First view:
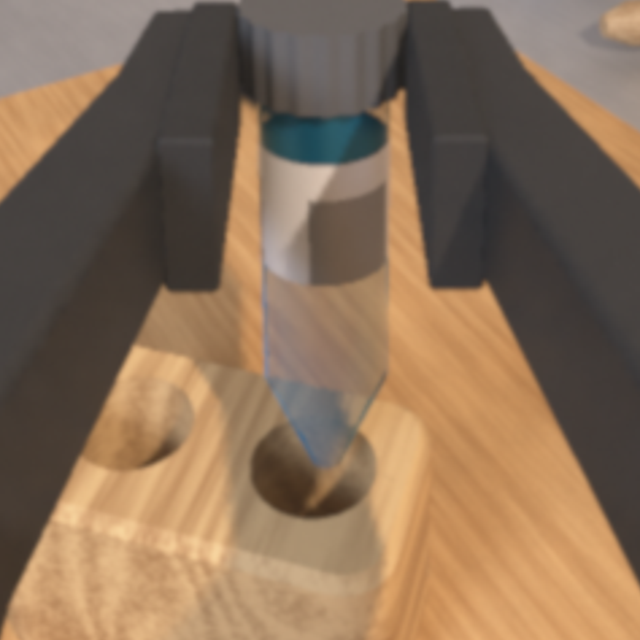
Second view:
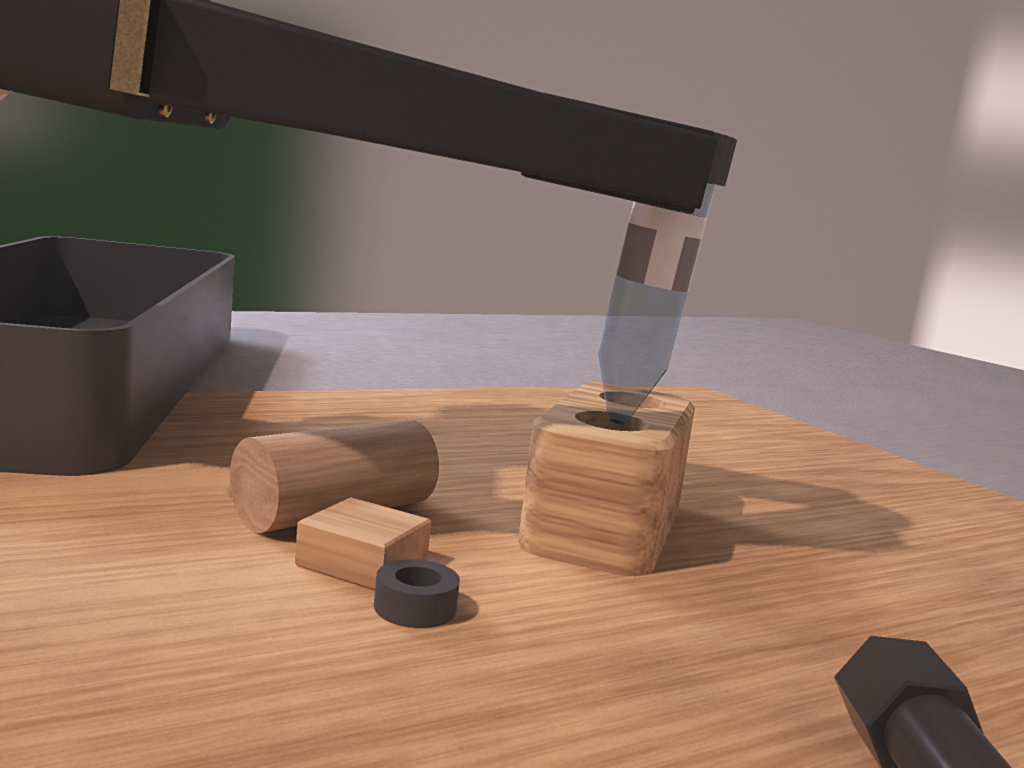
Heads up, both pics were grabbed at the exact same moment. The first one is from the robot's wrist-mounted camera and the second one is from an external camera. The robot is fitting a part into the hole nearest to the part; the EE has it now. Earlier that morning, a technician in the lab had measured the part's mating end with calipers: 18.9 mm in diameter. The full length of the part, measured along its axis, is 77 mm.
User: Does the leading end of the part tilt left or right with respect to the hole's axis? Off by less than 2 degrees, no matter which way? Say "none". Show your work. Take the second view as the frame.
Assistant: Leading end at [617, 421]
50 mm back along its center line: [663, 236]
If it were straight, that would be at [644, 233]
The difference has a component of 19.7 px right
At about 3.95 px/mm, that's 19.7 / 3.95 = 5.0 mm
Its top leans asin(5.0 / 50) = 6° that way, so its leading end points left
Final answer: Left
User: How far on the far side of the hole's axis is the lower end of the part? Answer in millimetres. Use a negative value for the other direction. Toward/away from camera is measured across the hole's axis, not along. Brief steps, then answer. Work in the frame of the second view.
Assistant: The second view: leading end at [617, 421], hole at [612, 420]
The first view: leading end at [326, 457], hole at [313, 465]
Let g be the gap along the axis, d the offset away from the second view's camera, and s the offset to the right in the second view
s ≈ 1.4 mm
In the second view it looks -0.1 mm out along the axis: 0.97 g + 0.23 d = -0.1
In the first view it looks 2.2 mm across the axis (right is positive): -0.98 d + 0.18 s = 2.2
Solving: g = 0.4 mm, d = -2.0 mm
Final answer: -2.0
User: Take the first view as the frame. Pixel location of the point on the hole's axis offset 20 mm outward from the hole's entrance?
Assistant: [309, 367]
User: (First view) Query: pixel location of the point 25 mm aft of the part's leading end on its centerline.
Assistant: [325, 323]
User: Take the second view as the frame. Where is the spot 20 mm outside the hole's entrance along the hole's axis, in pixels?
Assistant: [622, 347]
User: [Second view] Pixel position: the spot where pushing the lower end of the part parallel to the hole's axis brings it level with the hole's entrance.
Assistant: [617, 423]
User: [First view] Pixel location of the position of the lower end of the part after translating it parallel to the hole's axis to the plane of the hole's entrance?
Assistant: [326, 459]
